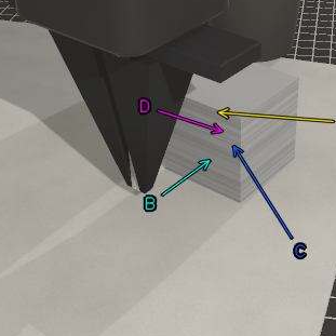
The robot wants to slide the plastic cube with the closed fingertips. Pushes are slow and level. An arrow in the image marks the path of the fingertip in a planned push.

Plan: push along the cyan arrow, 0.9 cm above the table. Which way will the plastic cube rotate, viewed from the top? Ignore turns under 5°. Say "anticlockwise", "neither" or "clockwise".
neither
